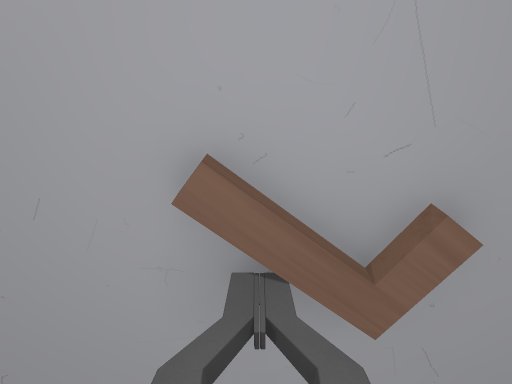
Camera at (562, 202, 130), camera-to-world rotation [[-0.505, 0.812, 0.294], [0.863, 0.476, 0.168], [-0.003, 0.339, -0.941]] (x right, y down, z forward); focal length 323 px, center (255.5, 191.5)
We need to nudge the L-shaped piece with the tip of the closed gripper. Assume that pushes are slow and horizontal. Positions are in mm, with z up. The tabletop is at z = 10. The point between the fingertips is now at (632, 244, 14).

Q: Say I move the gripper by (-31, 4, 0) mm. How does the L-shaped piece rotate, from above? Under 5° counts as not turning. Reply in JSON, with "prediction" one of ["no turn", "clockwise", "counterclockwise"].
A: {"prediction": "clockwise"}

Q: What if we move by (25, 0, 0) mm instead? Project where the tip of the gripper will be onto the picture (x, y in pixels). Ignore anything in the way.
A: (230, 322)
